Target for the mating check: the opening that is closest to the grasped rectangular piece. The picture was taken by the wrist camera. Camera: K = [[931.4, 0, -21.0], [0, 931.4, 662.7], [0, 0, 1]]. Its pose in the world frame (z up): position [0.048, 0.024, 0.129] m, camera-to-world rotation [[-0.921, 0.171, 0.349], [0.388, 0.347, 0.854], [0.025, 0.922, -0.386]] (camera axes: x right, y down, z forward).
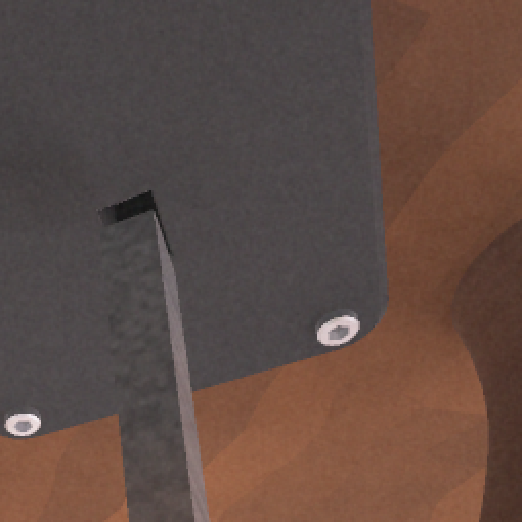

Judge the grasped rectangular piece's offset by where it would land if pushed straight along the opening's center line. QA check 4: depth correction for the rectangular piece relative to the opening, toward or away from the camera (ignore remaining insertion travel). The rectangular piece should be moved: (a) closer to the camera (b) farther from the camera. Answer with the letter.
b
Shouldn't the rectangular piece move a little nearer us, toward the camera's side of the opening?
No
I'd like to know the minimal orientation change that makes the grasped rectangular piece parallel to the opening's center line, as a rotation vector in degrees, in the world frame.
[0, 0, 0]
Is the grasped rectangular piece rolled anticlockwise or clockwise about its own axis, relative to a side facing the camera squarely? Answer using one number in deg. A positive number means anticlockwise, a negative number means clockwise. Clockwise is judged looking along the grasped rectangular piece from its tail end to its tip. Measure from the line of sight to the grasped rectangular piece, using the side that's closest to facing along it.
10
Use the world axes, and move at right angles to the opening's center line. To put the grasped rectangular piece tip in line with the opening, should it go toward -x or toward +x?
+x
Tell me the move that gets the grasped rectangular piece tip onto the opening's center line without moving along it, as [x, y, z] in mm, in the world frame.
[0.8, 4.9, 0.0]
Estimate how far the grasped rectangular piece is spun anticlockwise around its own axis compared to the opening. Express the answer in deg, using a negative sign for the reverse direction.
0
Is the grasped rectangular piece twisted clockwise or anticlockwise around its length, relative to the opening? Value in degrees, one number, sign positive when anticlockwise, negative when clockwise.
0
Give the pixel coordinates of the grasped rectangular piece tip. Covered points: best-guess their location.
(138, 251)
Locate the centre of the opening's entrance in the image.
(135, 233)
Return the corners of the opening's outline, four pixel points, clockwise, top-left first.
(97, 212), (151, 192), (171, 254), (121, 271)
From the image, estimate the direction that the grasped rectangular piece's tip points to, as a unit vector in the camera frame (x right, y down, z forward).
[-0.02, -0.92, 0.39]
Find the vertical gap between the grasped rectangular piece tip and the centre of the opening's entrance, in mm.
7.3 mm
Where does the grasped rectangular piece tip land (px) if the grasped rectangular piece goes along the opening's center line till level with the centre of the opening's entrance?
(131, 191)
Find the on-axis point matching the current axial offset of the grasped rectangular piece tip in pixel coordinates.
(142, 291)
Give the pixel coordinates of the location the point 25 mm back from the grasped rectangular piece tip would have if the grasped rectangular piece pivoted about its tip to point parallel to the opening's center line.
(167, 490)
